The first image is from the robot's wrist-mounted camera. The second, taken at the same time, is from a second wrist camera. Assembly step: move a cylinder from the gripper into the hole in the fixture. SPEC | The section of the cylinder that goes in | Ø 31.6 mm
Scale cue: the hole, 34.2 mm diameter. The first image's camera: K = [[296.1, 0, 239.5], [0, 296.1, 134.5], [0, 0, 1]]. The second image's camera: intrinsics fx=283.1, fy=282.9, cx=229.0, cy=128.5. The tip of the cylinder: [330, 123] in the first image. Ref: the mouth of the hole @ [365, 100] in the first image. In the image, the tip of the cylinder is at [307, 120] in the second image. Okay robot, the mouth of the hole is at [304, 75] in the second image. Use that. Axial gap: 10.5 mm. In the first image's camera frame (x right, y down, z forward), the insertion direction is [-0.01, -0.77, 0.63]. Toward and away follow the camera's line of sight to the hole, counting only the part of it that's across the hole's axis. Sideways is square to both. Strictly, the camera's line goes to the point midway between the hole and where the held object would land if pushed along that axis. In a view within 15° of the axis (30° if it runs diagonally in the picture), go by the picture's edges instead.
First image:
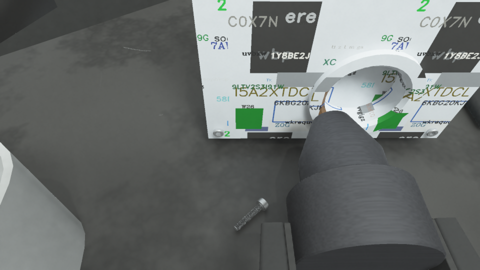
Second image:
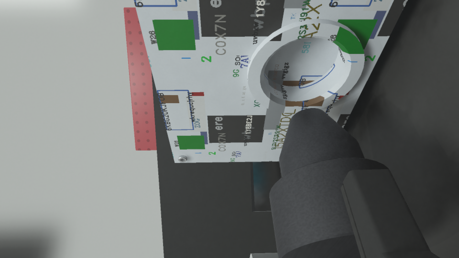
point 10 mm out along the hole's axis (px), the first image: [372, 117]
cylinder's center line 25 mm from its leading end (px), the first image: [343, 175]
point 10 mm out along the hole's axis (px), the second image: [309, 92]
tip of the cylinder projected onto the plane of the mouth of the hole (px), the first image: [325, 105]
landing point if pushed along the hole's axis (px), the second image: [303, 103]
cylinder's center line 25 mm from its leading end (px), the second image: [321, 168]
